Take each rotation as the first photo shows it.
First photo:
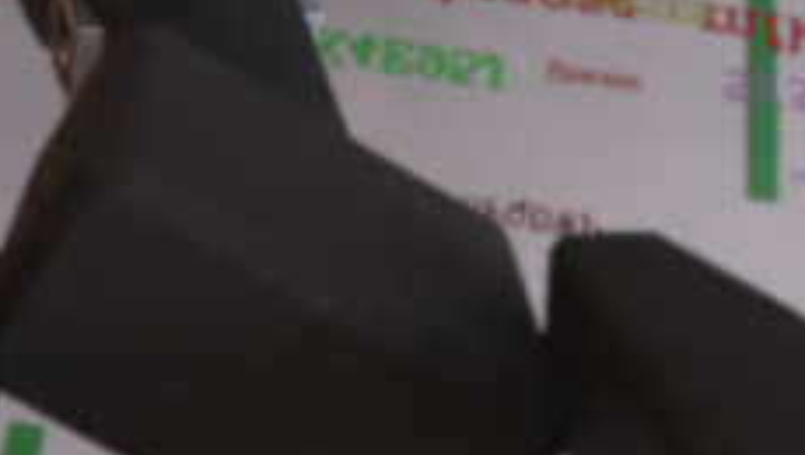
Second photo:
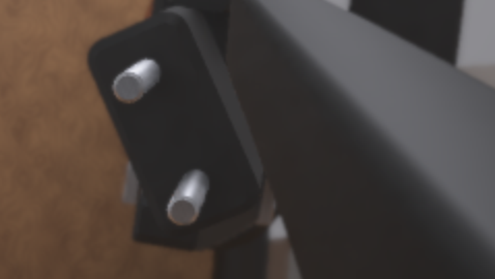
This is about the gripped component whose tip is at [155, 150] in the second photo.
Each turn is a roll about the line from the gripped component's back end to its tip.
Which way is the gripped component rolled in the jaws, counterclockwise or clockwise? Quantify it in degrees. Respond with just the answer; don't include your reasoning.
Clockwise, 32°
